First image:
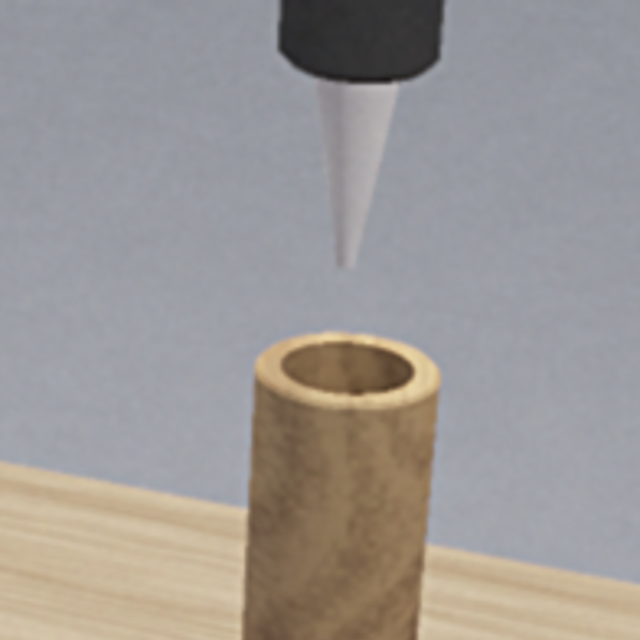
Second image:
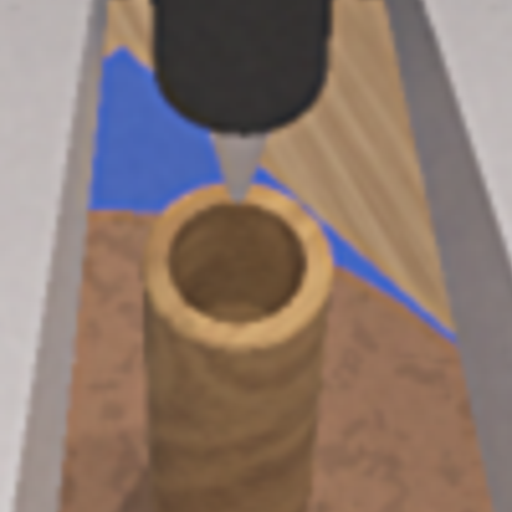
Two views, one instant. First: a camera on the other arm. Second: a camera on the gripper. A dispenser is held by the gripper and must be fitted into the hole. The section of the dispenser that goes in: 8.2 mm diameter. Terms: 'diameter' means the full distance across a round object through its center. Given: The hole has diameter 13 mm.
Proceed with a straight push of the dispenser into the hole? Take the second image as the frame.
Yes. It's lined up and straight, so guide it straight in.
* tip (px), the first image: (345,265)
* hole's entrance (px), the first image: (348,367)
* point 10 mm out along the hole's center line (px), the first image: (354,269)
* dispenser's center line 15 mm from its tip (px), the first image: (355,110)
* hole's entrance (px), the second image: (237,261)
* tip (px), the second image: (238,193)
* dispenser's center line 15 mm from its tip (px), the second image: (239,99)
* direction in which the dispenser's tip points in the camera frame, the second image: [0.02, 0.65, 0.76]
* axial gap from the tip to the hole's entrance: 10 mm
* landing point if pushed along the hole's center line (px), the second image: (236,250)
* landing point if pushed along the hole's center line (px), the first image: (338,364)

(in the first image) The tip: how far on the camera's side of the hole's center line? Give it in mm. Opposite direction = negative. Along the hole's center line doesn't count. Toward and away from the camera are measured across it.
-1
